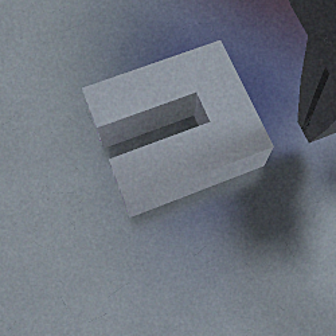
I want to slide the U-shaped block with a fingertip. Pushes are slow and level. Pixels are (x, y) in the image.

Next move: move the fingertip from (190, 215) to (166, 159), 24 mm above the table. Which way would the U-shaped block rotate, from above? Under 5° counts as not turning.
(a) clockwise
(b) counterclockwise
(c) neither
a
